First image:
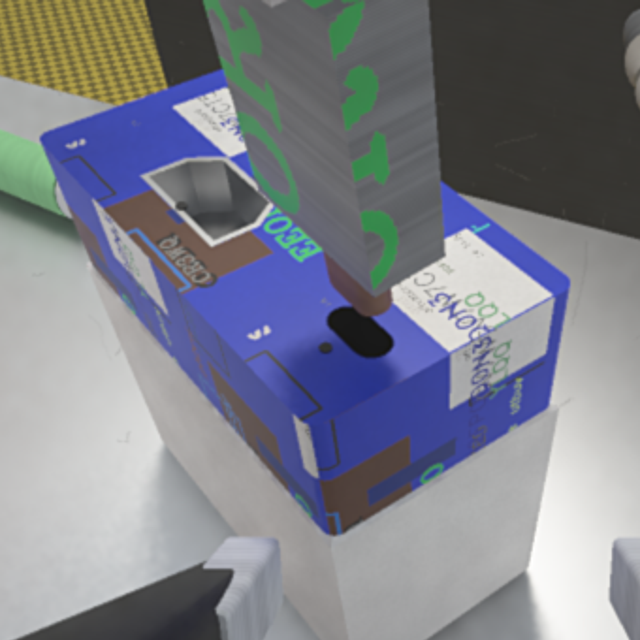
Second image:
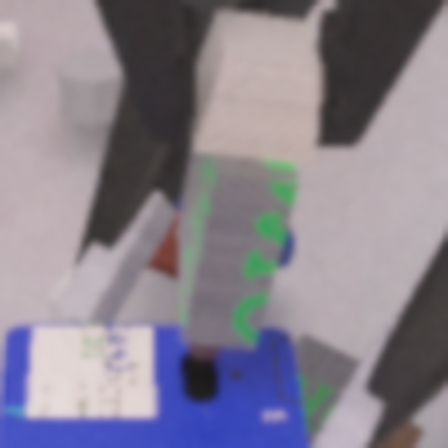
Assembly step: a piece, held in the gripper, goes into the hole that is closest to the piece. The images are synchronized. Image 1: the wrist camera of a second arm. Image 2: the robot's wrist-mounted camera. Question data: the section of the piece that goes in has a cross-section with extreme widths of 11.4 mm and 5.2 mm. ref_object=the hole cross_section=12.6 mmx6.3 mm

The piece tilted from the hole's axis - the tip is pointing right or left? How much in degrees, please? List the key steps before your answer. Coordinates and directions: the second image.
Tip at (202, 335)
50 mm back along its center line: (262, 65)
If it were straight, that would be at (229, 62)
The difference has a component of 33.7 px right
At about 7.92 px/mm, that's 33.7 / 7.92 = 4.3 mm
Its top leans asin(4.3 / 50) = 5° that way, so its tip points left
=> Left, 5 degrees

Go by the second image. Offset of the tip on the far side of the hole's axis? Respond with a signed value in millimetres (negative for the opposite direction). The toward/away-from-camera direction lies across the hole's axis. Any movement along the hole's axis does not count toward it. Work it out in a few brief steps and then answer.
The second image: tip at (202, 335), hole at (199, 375)
The first image: tip at (361, 292), hole at (359, 331)
Let g be the gap along the axis, d the offset away from the second image's camera, and s the offset to the right in the second image
s ≈ -0.1 mm
In the second image it looks 6.5 mm out along the axis: 0.69 g + 0.73 d = 6.5
In the first image it looks 5.1 mm out along the axis: 0.75 g - 0.6 d - 0.27 s = 5.1
Solving: g = 7.9 mm, d = 1.4 mm
=> 1.4
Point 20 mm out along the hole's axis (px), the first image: (347, 205)
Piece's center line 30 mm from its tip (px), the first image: (318, 64)
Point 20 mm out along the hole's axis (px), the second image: (208, 285)
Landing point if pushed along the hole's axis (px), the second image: (199, 369)
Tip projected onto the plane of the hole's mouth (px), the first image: (365, 337)
